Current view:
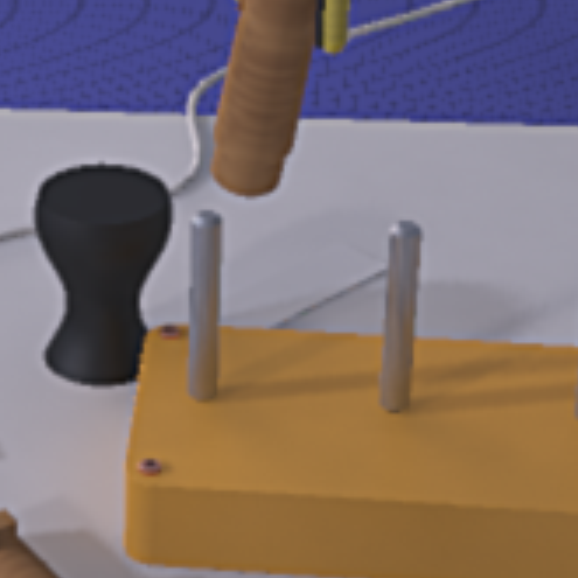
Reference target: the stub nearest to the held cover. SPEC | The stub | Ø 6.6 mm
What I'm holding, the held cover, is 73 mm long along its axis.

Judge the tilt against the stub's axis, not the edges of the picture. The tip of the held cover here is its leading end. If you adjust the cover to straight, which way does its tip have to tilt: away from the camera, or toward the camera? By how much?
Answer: Toward the camera, 16 degrees
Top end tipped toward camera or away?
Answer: toward
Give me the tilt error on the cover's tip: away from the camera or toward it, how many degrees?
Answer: Away from the camera, 16°
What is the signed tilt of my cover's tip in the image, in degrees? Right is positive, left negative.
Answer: -7°
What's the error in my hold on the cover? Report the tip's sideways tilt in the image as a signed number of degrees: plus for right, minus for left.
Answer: -7°
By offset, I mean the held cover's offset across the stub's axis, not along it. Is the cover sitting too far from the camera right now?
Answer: Yes
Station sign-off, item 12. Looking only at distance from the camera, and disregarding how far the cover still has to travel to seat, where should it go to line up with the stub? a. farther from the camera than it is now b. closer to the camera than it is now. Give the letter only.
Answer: b
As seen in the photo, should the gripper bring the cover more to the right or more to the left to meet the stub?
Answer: It should bring it more to the left.
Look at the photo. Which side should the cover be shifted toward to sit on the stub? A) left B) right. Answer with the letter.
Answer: A
